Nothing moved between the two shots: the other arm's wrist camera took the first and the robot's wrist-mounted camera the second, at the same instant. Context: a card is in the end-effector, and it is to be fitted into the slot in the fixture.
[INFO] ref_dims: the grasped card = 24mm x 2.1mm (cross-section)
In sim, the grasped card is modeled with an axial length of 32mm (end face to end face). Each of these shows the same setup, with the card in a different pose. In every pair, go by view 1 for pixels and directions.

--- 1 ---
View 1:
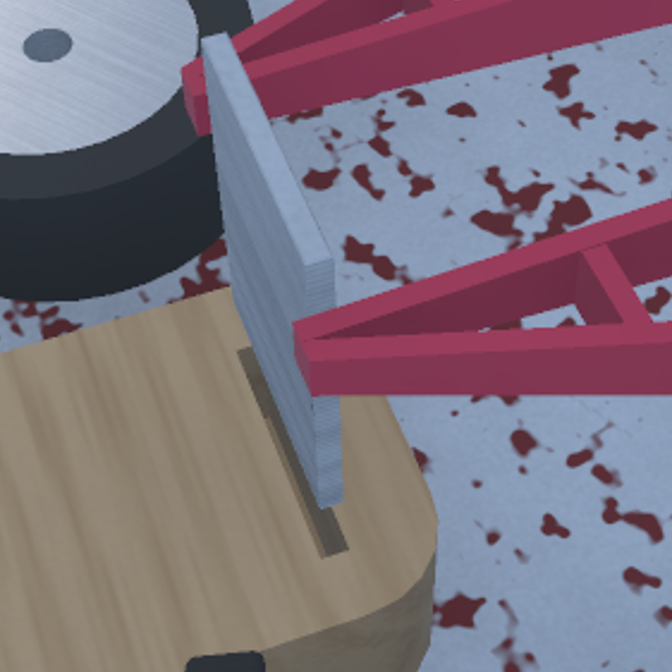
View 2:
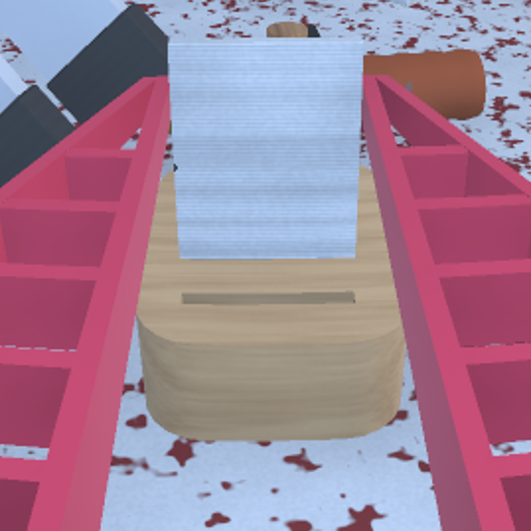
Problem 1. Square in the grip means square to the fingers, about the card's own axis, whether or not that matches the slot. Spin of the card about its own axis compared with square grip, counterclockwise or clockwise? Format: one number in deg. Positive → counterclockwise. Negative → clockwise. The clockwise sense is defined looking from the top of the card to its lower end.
0

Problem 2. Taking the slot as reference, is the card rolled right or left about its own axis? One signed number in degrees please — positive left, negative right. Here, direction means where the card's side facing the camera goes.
0

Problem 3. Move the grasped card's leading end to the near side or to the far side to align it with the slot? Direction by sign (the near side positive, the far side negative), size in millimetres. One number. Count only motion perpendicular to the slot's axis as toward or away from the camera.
0.0

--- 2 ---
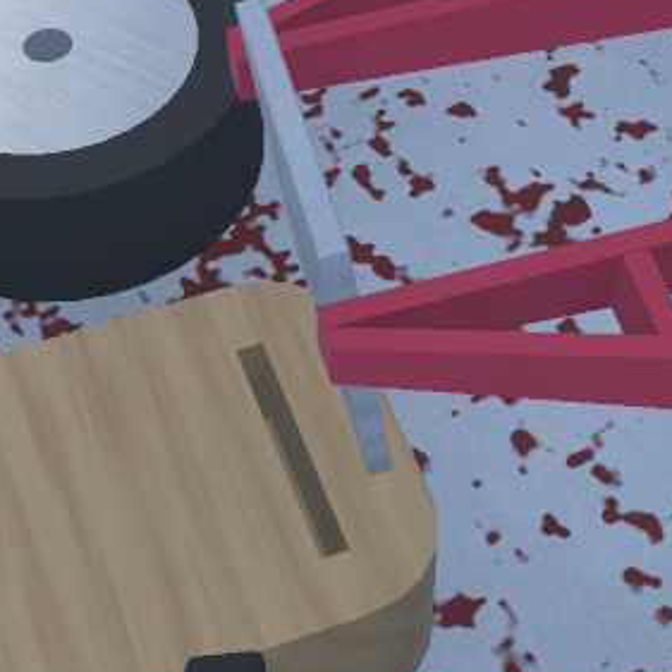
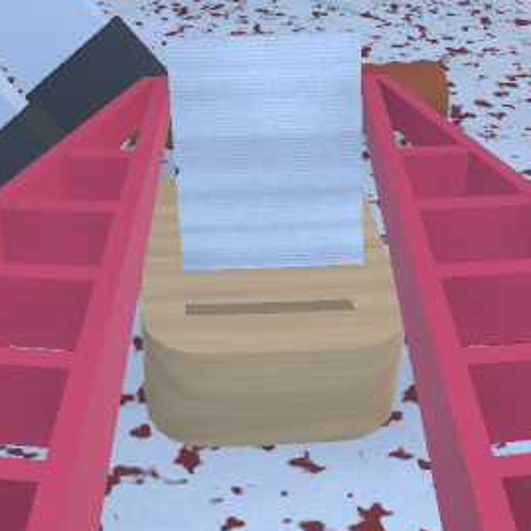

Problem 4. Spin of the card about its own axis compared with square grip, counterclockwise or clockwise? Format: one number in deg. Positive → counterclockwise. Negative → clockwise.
0

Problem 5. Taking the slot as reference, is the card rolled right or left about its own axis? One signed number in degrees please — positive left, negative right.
5

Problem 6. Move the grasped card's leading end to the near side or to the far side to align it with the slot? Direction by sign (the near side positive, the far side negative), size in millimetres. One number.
1.1

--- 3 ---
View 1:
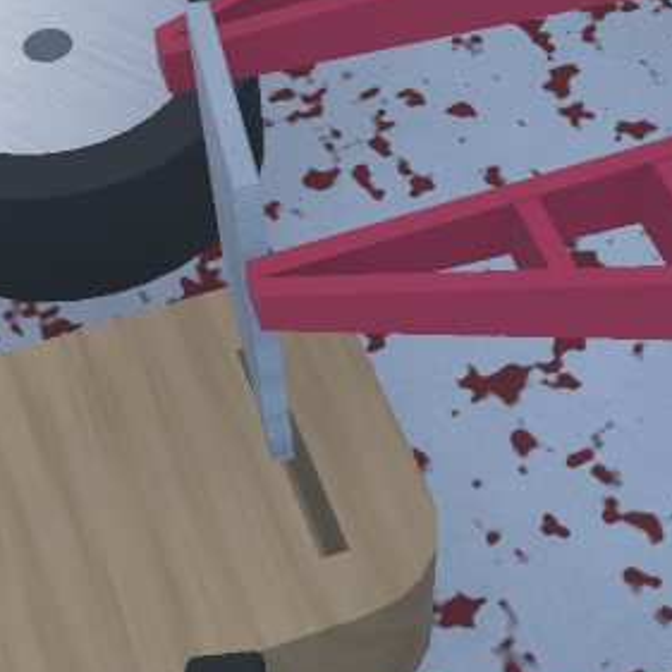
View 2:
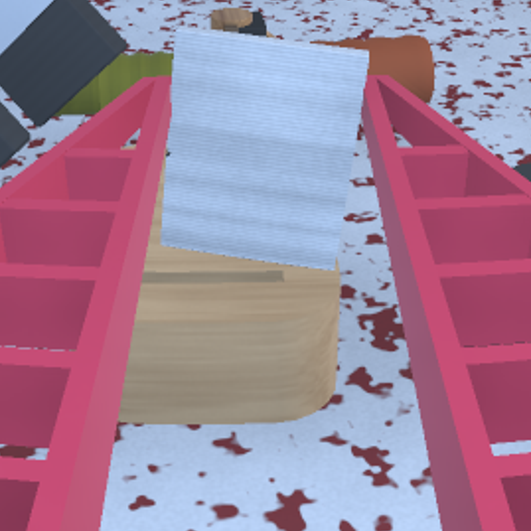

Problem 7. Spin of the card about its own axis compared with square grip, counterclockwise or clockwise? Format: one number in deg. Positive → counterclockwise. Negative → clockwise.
-6

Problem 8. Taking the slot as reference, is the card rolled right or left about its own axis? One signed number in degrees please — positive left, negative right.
7

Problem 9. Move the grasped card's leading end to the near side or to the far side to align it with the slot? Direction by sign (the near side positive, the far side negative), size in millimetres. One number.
7.1

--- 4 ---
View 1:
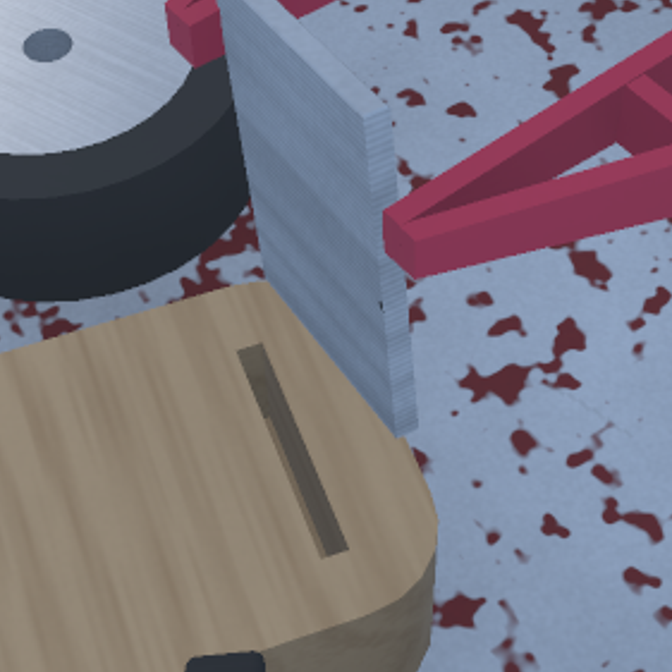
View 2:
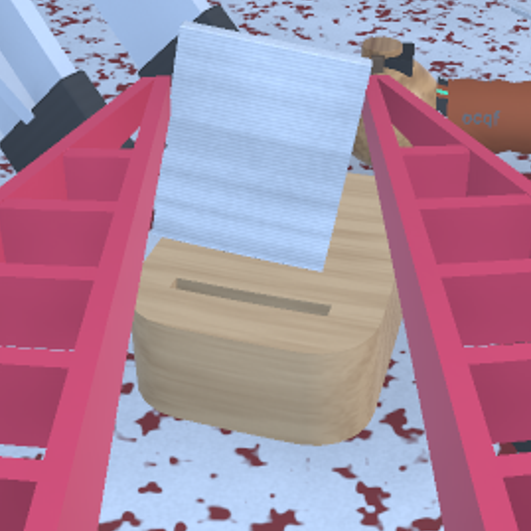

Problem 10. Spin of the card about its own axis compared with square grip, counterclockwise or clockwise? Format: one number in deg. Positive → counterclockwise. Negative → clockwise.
-8

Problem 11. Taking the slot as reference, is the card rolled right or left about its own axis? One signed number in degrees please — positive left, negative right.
-9

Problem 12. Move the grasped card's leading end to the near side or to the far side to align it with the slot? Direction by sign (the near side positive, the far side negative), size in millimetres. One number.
1.6

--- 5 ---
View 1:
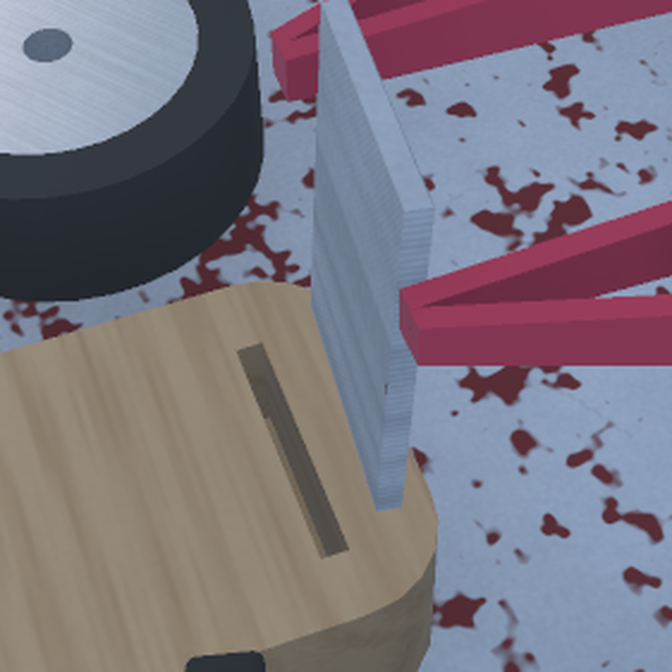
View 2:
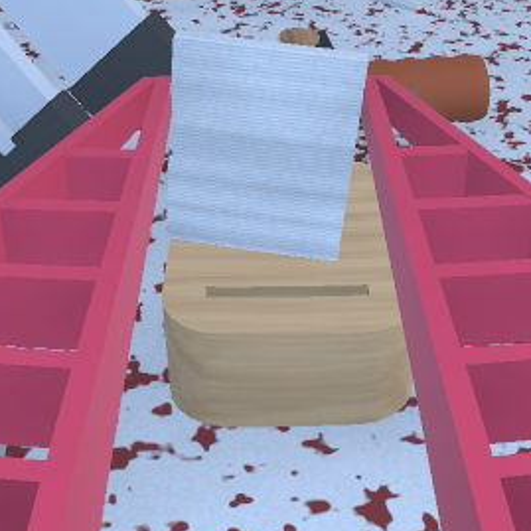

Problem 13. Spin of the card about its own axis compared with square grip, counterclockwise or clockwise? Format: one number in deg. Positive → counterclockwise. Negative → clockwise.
-7

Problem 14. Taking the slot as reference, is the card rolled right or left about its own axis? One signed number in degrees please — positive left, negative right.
7

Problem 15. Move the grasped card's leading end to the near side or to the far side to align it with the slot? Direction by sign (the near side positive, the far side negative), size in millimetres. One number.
-3.5

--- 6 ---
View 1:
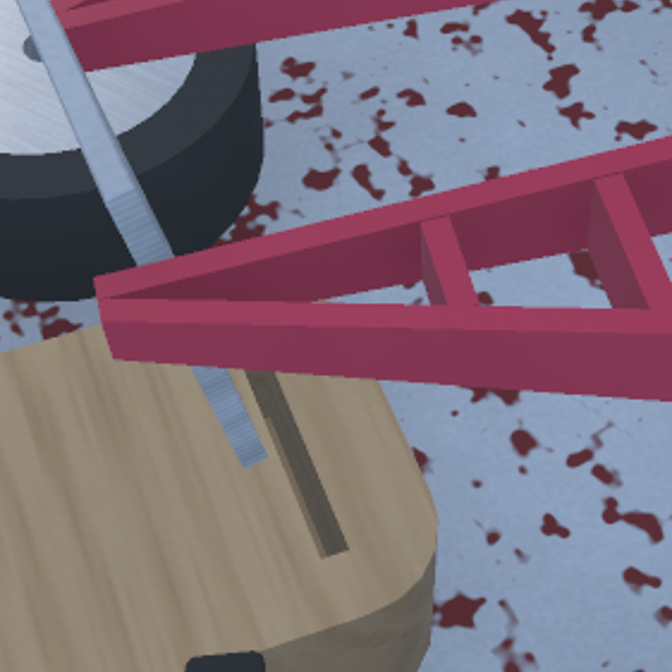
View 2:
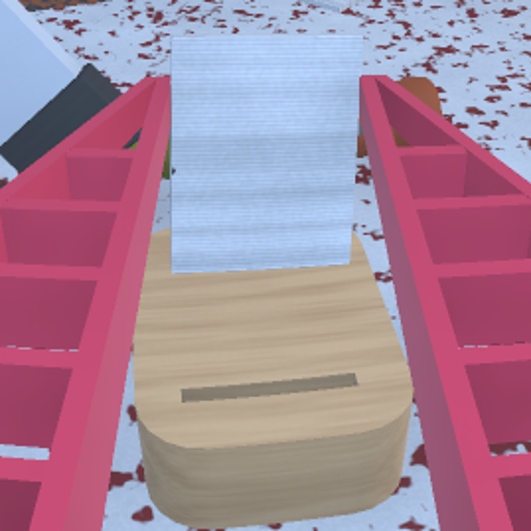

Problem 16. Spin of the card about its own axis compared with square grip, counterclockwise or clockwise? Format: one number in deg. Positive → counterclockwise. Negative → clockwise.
10

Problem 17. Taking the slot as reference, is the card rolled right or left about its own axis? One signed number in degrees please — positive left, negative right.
-2

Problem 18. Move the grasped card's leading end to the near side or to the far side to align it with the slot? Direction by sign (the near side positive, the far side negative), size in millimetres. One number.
-1.7
